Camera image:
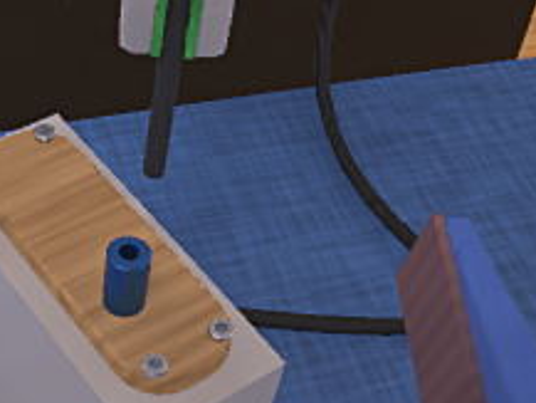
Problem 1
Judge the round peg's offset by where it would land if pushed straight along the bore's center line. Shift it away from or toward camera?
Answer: Toward
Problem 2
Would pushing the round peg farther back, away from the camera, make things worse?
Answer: Yes
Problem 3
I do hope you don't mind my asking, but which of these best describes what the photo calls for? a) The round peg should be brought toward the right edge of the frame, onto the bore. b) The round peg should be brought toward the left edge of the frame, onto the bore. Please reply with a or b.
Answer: b
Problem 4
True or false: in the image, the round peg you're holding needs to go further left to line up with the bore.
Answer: True
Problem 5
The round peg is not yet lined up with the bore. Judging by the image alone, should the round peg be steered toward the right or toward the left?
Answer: Toward the left
